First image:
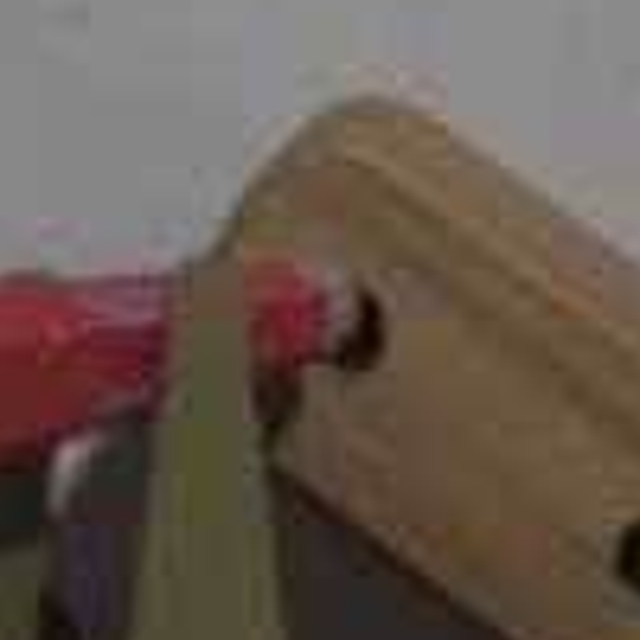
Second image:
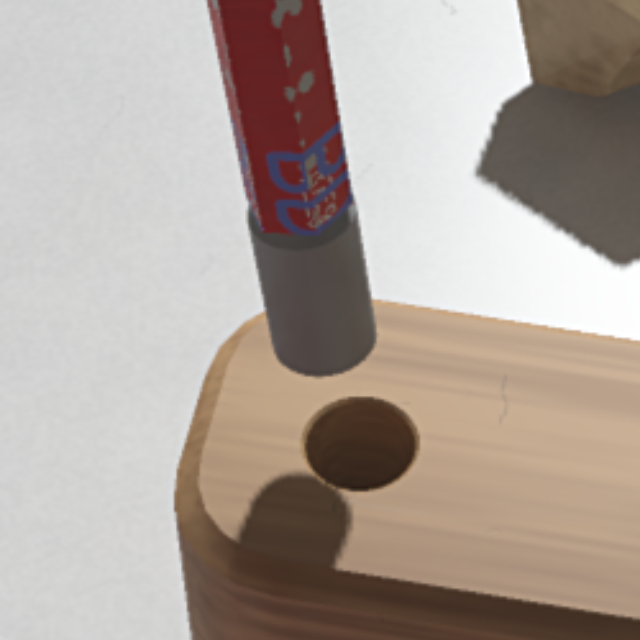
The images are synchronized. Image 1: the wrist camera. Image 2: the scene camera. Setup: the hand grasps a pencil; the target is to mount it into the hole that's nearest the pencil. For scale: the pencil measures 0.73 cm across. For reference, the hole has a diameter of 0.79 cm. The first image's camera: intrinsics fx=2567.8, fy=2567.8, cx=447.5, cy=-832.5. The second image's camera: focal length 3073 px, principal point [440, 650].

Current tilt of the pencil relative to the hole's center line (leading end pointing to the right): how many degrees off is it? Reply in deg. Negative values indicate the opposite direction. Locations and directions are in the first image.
3
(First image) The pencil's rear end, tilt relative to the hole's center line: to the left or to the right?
left
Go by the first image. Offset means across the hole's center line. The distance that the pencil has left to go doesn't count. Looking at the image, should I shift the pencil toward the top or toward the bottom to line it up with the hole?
Shift it toward the bottom of the image.
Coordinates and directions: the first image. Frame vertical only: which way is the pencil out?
Toward the top
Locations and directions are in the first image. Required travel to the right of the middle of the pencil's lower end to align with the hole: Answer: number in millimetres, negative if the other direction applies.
1
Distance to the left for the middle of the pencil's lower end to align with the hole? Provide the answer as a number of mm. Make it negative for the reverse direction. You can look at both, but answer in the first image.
-1
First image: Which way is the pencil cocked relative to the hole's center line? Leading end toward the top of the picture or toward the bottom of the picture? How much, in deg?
down, 6 degrees
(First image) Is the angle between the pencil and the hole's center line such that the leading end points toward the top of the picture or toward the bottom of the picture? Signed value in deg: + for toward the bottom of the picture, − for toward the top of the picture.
6
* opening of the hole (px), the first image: [336, 333]
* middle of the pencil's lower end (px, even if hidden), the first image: [314, 309]
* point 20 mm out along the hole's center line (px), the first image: [317, 375]
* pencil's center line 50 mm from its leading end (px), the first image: [208, 332]
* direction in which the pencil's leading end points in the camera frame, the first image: [0.08, 0.38, 0.92]
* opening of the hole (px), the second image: [360, 443]
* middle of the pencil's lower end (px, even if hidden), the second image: [326, 347]
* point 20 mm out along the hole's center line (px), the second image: [353, 261]
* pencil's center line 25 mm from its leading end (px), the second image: [277, 76]
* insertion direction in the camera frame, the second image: [0.00, 0.54, 0.84]
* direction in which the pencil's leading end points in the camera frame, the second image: [0.09, 0.60, 0.79]
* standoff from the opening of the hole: 8 mm
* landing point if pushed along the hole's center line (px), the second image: [330, 418]
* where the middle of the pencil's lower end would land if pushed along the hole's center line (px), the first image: [322, 295]
